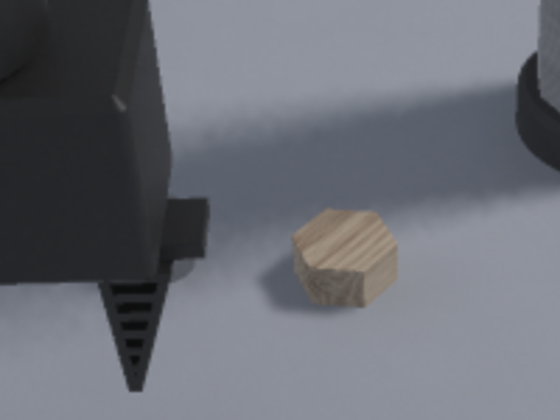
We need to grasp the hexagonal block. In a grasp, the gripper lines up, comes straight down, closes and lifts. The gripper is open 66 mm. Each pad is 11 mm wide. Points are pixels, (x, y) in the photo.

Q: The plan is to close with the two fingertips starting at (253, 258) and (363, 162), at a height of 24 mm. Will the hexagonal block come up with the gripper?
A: No.
